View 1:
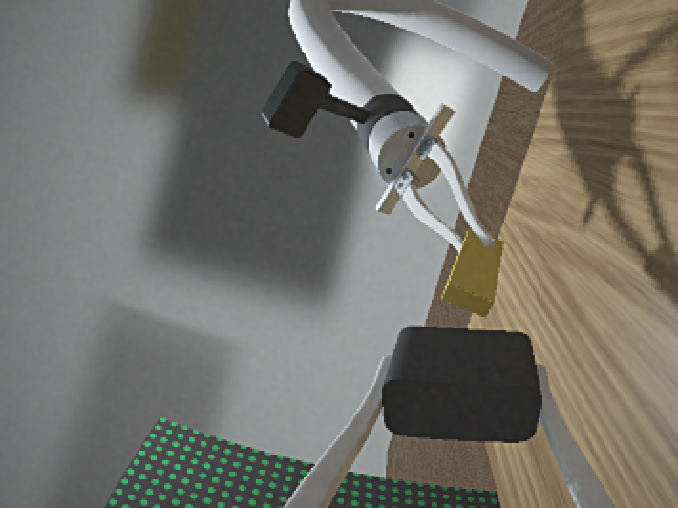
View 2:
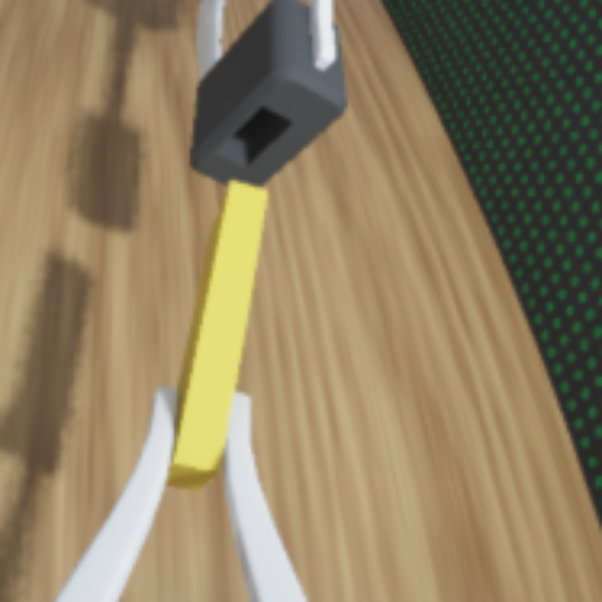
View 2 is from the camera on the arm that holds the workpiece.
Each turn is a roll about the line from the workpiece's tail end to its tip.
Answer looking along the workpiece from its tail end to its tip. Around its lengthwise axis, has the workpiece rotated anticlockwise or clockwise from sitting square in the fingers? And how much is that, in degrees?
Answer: clockwise, 11°
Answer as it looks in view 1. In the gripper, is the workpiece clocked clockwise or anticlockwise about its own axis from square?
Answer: anticlockwise
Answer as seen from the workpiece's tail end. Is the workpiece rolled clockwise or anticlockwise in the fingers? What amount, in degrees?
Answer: clockwise, 11°
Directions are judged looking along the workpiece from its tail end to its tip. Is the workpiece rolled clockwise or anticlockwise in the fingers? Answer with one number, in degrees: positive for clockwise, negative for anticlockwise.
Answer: 11
